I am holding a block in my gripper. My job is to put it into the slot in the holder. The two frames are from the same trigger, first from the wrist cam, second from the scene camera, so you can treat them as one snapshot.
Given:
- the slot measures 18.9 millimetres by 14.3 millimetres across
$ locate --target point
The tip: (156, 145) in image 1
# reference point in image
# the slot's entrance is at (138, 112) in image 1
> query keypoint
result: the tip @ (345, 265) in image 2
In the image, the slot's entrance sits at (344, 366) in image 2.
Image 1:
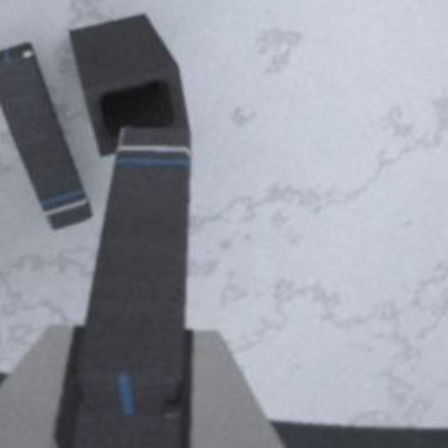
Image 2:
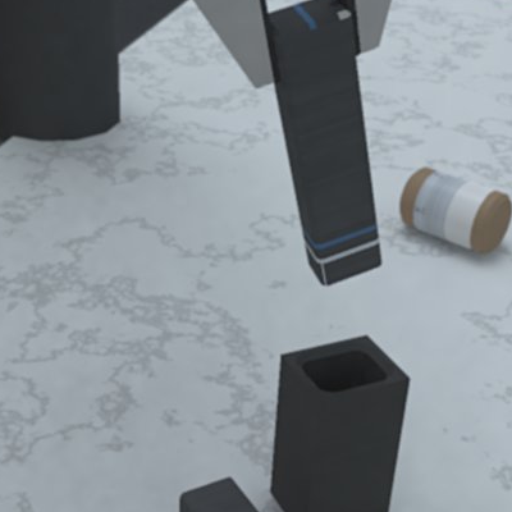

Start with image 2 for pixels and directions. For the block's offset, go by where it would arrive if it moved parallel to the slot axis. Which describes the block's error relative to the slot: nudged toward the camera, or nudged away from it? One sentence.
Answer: It's nudged away from the camera.
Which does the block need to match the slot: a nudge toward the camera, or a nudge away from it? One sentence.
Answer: It needs a nudge toward the camera.
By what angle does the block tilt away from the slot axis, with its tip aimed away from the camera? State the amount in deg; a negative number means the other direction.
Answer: 13.3
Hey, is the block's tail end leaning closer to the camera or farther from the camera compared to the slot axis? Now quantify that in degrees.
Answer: 13.3° closer
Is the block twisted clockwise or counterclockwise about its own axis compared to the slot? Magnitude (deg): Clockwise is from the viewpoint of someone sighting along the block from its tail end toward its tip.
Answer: 7.3° clockwise
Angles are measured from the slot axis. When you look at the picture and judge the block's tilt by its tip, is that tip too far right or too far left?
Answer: The tip is too far right.
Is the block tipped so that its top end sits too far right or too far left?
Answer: left
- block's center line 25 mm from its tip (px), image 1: (147, 222)
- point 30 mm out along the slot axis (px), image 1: (164, 171)
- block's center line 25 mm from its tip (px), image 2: (331, 180)
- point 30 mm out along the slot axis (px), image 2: (357, 258)
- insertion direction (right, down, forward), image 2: [-0.06, 0.86, 0.51]
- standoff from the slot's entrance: 25.8 mm
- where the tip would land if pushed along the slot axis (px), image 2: (335, 356)
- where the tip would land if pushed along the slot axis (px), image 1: (135, 97)
